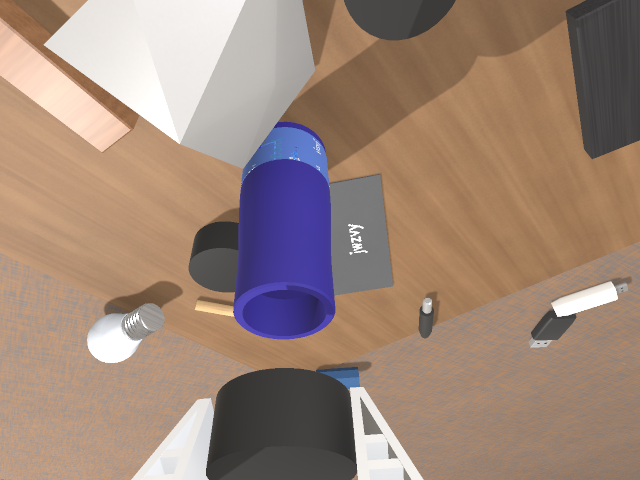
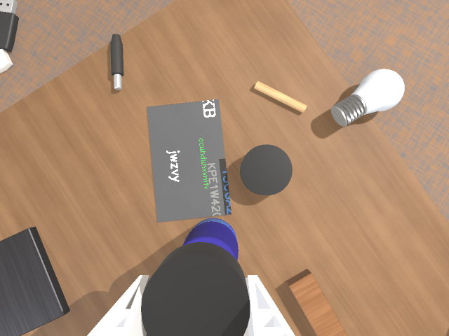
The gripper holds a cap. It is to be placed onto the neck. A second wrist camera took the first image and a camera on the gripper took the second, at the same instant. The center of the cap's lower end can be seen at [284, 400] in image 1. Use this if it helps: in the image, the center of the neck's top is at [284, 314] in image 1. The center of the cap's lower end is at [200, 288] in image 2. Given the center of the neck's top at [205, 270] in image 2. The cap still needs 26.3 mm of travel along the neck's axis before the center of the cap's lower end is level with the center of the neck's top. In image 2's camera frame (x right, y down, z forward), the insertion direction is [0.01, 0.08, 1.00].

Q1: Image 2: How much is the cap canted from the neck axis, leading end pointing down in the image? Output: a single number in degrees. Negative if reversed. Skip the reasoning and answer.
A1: -3

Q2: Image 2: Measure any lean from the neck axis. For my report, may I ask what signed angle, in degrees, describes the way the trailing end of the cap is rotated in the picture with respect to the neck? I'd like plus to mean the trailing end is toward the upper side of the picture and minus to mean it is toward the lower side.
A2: -3°
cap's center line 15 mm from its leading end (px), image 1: [282, 462]
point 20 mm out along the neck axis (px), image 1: [284, 377]
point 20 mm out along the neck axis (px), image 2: [201, 283]
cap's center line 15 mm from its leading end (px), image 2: [196, 305]
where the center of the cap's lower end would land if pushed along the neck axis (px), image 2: [205, 270]
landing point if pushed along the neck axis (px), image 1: [284, 314]

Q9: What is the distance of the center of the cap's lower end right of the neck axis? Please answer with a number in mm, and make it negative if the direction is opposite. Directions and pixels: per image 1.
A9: 0.0
